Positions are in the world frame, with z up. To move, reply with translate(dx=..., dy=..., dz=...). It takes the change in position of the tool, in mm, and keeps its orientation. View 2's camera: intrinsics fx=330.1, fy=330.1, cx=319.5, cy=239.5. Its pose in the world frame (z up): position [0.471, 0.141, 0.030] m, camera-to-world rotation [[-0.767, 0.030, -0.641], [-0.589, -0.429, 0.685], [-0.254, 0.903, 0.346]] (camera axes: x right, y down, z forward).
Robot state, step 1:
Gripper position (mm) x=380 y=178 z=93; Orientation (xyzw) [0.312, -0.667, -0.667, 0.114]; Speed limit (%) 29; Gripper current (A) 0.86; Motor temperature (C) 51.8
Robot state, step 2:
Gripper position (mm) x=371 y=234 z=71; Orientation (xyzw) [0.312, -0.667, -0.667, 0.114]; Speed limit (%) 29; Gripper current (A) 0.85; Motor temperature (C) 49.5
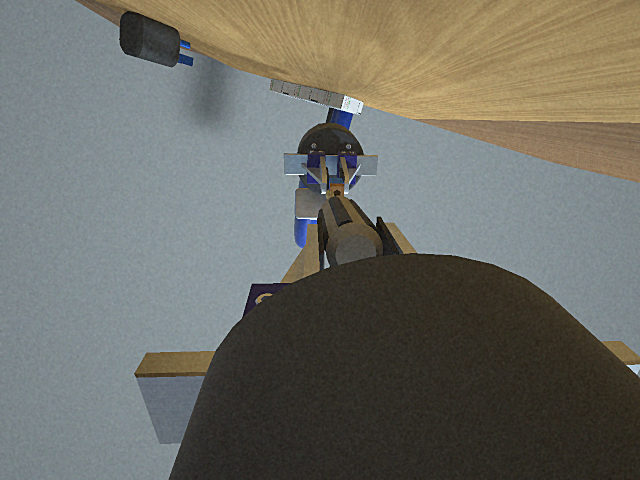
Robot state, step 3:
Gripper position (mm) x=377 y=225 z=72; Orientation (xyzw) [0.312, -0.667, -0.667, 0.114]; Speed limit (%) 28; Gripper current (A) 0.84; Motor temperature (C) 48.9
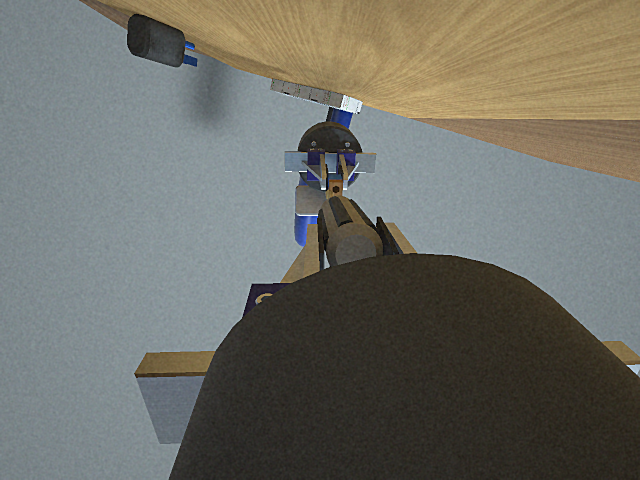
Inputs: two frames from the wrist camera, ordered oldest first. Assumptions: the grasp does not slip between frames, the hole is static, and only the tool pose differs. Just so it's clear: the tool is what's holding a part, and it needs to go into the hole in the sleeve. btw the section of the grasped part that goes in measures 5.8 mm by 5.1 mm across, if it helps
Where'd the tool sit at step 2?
x=371 y=234 z=71

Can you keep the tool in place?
translate(dx=0, dy=0, dz=0)
